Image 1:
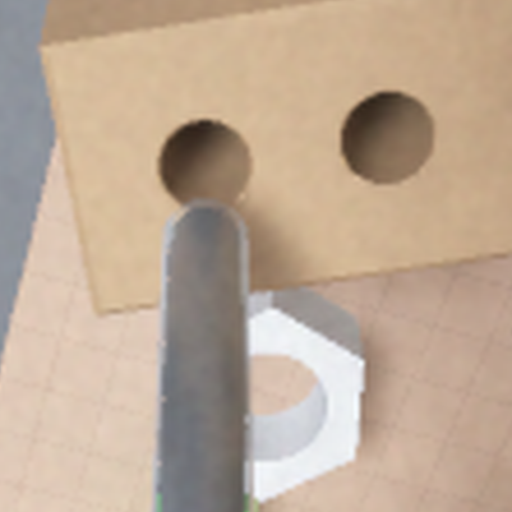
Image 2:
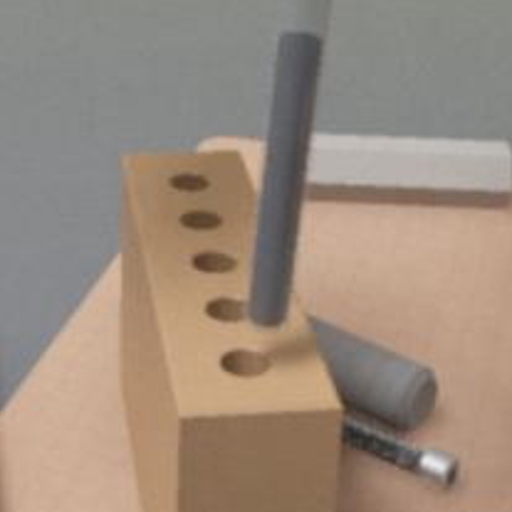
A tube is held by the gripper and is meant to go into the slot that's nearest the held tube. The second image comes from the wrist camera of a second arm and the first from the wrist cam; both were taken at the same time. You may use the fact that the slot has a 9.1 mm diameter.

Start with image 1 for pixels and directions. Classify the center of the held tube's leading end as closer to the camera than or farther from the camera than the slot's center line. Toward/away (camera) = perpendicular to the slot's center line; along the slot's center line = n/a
Farther
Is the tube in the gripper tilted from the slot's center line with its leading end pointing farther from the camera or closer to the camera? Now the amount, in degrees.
Closer, 3°
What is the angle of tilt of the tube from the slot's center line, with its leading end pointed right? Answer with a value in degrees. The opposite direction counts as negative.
0
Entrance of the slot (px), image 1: x=205, y=167
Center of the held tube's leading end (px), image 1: x=205, y=234
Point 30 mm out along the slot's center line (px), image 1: x=206, y=301
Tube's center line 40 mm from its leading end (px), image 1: x=203, y=464
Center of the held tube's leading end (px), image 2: x=266, y=321
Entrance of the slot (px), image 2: x=245, y=362
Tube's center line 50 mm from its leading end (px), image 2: x=298, y=57
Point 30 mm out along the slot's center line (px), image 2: x=253, y=212
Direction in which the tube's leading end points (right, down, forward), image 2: [-0.07, 0.91, 0.41]
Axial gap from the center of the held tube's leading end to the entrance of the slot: 8.5 mm
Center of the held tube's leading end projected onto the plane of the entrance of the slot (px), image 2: x=263, y=362
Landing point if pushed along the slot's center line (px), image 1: x=205, y=199
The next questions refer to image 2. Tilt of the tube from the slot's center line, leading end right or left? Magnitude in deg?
Left, 3°
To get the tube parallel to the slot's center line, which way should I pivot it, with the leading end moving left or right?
Right
